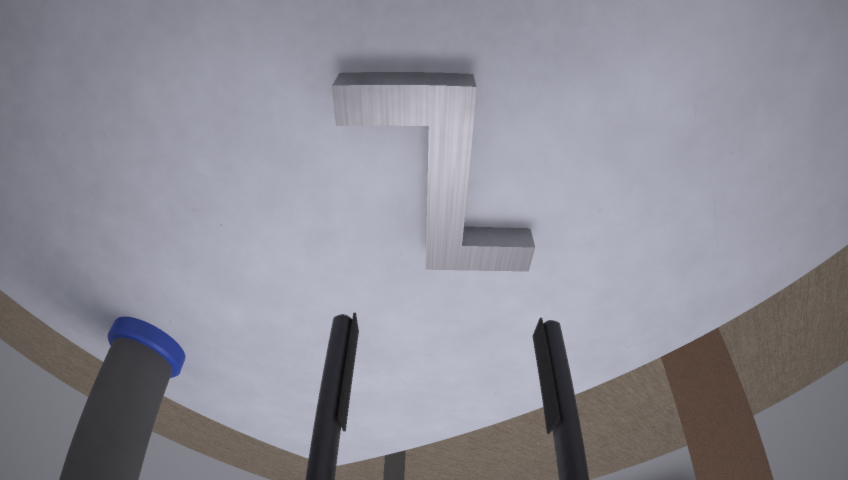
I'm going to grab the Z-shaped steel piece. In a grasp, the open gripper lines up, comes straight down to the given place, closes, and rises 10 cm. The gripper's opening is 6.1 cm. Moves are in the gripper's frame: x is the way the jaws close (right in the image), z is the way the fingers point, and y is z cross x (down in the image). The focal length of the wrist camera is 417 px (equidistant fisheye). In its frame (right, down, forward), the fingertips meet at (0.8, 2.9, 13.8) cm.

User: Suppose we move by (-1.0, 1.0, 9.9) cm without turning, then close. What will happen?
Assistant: It's held firmly, and lifts cleanly.

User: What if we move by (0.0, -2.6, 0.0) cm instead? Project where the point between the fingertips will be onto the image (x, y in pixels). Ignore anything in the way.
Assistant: (454, 274)

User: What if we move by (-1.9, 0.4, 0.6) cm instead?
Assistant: (393, 317)
